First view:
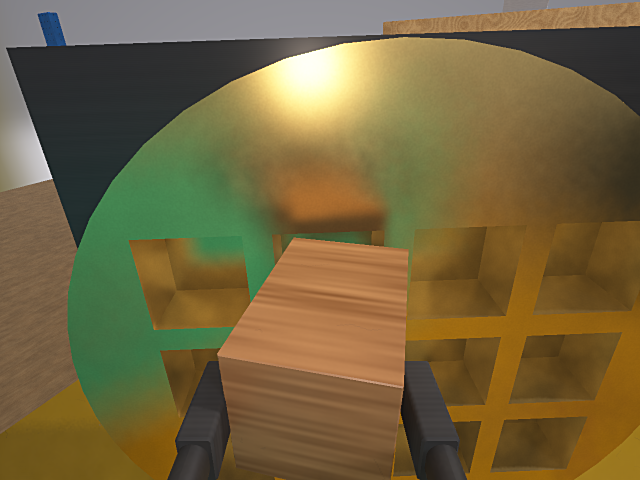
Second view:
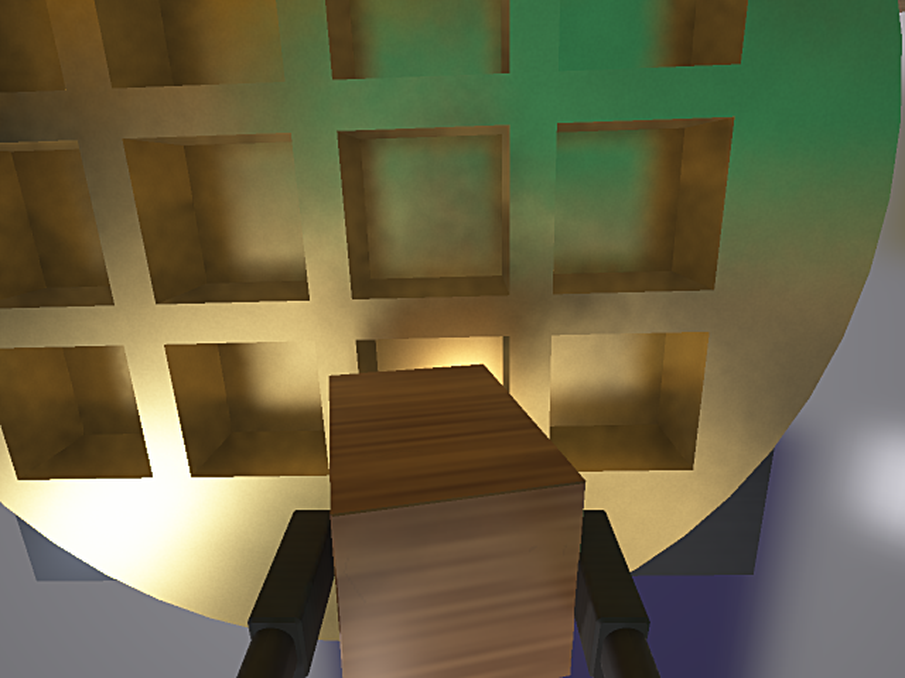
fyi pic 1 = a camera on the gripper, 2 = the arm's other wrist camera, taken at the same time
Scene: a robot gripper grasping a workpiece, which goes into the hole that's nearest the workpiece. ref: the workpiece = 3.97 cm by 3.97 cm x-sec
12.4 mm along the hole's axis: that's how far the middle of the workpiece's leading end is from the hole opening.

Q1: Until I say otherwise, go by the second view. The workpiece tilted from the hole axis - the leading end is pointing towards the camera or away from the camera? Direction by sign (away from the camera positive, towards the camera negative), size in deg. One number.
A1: +3

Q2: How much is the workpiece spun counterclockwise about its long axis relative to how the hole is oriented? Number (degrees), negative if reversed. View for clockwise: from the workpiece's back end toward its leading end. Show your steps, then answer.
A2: Across its leading end, its midline runs from (334, 447) to (482, 431)
Matched to the hole, that would run from (334, 449) to (482, 429)
So it's rolled about 2° clockwise
Final answer: -2

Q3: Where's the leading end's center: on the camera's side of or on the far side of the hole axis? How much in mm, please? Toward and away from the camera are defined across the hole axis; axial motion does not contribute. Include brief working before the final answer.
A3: The second view: leading end at (410, 439), hole at (435, 408)
The first view: leading end at (347, 290), hole at (329, 280)
Let g be the gap along the axis, d the offset away from the second view's camera, and s the offset to the right in the second view
s ≈ -5.4 mm
In the second view it looks 8.8 mm out along the axis: 0.42 g + 0.91 d + 0.04 s = 8.8
In the first view it looks 4.3 mm out along the axis: 0.53 g - 0.82 d - 0.21 s = 4.3
Solving: g = 12.4 mm, d = 4.2 mm
Final answer: Far side, 4.2 mm

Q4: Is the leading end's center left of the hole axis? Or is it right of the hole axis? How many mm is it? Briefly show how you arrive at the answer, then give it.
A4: Leading end at (410, 439), hole at (435, 408)
Gap along the axis ≈ 12.4 mm
Pushed straight in, it lands at (414, 418)
Its miss has a component of 18.8 px left
Scale that way ≈ 3.48 px/mm
Offset = 18.8 / 3.48 = 5.4 mm
Final answer: Left, 5.4 mm

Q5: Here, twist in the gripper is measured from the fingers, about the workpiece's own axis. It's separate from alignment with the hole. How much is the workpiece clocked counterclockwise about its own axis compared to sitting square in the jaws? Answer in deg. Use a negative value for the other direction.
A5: 0
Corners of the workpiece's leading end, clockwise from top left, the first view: (293, 237), (408, 248), (397, 340), (297, 325)
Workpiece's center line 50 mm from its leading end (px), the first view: (316, 401)
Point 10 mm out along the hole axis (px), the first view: (330, 294)
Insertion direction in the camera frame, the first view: [-0.02, -0.44, 0.90]
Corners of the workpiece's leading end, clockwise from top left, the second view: (328, 375), (483, 363), (481, 495), (338, 513)
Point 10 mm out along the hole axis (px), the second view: (433, 424)
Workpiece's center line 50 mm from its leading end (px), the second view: (452, 567)
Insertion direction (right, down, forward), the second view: [0.02, -0.29, 0.96]
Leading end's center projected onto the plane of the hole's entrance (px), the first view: (344, 273)

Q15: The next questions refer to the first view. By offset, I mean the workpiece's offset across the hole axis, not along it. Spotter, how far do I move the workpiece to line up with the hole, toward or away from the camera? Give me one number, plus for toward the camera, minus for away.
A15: -2.5 mm

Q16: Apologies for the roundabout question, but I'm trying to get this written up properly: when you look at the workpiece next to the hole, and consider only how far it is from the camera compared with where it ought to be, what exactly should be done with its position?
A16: Move it farther from the camera

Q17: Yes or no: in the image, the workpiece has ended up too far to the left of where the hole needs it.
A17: No
